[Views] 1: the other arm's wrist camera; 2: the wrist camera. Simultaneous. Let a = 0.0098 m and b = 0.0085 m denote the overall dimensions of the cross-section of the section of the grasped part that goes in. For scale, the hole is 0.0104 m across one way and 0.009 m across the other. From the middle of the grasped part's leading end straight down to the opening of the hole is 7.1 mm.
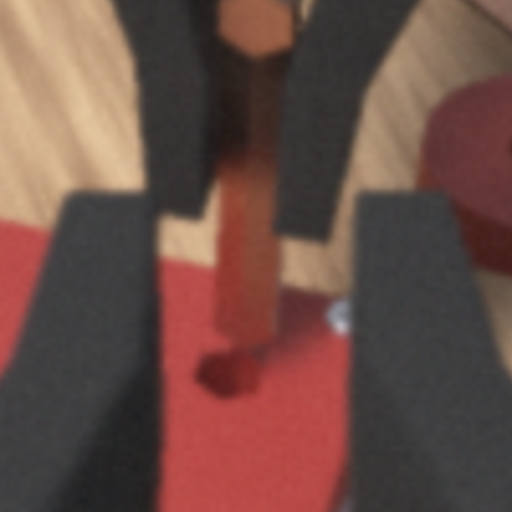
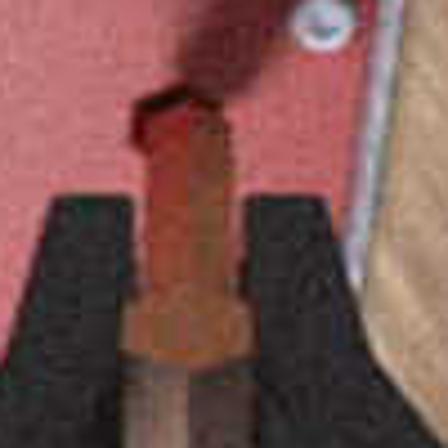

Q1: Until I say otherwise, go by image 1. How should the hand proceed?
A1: Turn the grasped part 4° clockwise, as seen from its back end. Shift the grasped part 1.9 mm to the left and 2.5 mm toward the viewer. Then push it straight in.
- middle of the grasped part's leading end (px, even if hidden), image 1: (246, 325)
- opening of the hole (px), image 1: (230, 370)
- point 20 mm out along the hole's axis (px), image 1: (235, 272)
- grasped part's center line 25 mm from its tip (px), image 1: (253, 195)
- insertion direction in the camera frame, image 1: [-0.04, 0.66, 0.75]
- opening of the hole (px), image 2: (176, 127)
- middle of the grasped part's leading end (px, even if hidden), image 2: (190, 140)
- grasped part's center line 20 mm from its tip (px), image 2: (189, 254)
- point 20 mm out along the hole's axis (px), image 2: (174, 235)
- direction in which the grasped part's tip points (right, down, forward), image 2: [0.00, -0.62, 0.79]
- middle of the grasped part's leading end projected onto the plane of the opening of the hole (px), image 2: (190, 104)
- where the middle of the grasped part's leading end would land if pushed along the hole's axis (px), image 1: (244, 358)
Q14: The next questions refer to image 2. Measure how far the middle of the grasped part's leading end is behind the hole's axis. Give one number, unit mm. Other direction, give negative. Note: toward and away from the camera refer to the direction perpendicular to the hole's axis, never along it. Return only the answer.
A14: -2.8
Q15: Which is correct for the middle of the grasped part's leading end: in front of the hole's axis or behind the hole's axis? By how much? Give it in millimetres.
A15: 2.8 mm in front
